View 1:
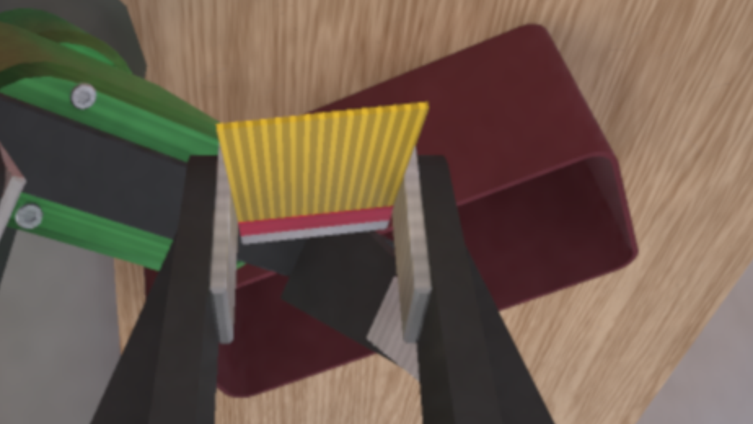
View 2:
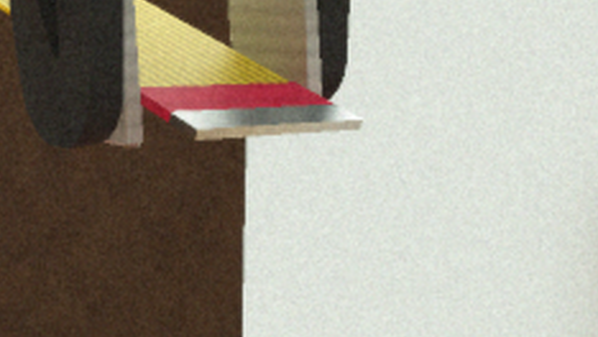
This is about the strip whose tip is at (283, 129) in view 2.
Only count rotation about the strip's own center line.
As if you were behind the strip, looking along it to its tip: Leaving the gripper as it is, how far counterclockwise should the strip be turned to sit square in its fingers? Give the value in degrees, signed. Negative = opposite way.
-6
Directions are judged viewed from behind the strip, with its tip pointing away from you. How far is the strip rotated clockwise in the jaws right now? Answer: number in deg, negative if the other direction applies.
-6
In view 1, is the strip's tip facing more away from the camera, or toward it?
away
